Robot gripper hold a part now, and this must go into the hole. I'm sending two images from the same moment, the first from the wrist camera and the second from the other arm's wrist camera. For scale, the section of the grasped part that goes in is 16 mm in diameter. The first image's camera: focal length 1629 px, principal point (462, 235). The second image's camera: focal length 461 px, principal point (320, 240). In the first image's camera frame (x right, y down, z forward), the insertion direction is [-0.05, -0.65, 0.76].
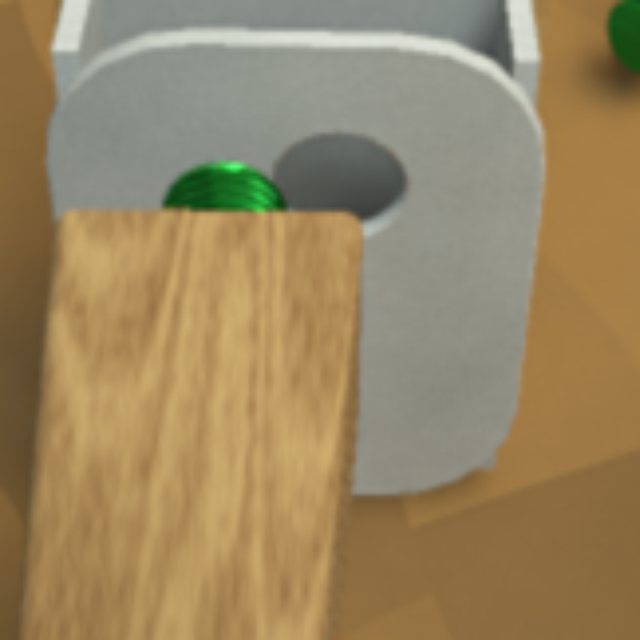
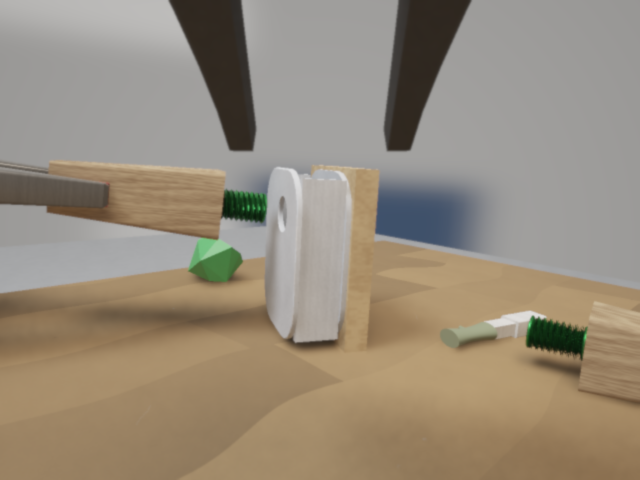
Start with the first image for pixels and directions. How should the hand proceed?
Tilt the part's tail end 5 degrees to the far side, pivoting on its tip. Shift the part 14 mm right. Then push it straight in.
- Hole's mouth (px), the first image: (338, 188)
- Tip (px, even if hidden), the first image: (225, 212)
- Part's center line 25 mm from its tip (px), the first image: (213, 340)
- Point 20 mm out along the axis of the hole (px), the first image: (337, 294)
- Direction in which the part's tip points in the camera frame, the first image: [-0.07, -0.58, 0.81]
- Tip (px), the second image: (263, 208)
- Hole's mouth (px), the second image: (282, 214)
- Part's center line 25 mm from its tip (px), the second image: (214, 203)
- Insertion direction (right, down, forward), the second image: [0.95, 0.00, 0.32]
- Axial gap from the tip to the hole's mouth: 6 mm
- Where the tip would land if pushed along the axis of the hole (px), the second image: (275, 208)
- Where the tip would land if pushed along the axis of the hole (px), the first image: (228, 180)
